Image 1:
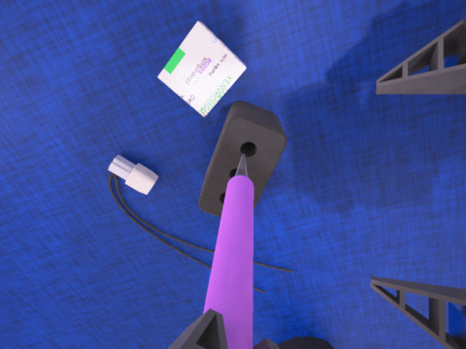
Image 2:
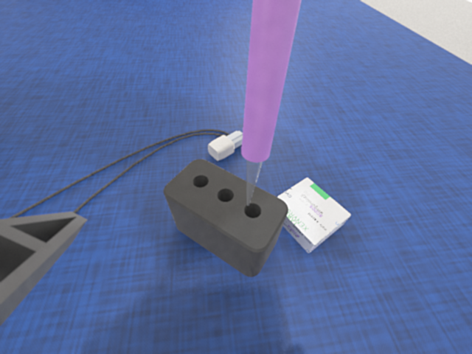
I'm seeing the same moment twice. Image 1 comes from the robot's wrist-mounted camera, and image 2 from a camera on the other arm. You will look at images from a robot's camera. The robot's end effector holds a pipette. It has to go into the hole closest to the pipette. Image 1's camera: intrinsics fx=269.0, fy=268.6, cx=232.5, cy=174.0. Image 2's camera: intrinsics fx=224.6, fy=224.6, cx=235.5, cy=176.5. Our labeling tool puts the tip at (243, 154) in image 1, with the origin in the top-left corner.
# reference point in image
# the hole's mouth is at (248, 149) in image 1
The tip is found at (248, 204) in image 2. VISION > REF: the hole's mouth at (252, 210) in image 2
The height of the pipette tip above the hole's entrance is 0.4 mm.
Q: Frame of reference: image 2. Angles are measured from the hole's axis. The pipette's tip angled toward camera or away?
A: toward
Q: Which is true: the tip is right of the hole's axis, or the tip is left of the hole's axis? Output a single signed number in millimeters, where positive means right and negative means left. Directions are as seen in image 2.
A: -2.8
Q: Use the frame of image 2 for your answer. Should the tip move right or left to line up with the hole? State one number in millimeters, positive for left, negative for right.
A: -2.8
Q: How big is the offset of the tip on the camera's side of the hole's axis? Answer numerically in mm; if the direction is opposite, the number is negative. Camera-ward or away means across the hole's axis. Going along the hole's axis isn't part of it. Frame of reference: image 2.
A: -2.9
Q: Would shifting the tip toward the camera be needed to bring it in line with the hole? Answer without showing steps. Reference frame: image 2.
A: yes
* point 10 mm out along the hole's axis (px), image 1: (248, 156)
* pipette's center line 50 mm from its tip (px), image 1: (238, 201)
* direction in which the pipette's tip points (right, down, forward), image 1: [0.07, -0.45, 0.89]
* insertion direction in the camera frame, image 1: [0.03, -0.45, 0.89]
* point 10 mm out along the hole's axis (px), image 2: (254, 200)
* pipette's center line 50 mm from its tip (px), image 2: (258, 128)
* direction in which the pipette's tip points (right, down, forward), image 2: [-0.04, 0.66, 0.75]
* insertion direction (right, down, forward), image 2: [-0.02, 0.63, 0.77]
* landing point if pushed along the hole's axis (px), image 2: (248, 205)
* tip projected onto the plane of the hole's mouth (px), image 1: (243, 154)
